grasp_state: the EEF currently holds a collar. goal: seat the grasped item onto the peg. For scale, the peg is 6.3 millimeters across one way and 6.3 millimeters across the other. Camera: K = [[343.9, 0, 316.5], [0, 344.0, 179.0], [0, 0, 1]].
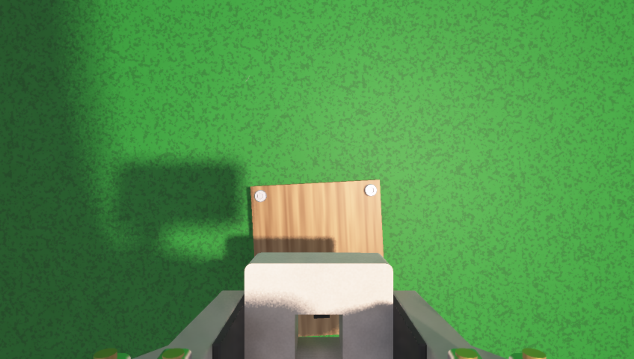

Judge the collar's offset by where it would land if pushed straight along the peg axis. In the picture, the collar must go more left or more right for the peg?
More right

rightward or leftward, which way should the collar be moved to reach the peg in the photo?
rightward

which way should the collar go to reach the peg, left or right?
right

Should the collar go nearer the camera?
Yes

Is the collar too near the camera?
No

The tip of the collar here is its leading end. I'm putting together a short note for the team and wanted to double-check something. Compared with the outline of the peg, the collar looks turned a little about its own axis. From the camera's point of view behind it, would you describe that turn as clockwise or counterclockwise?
Clockwise
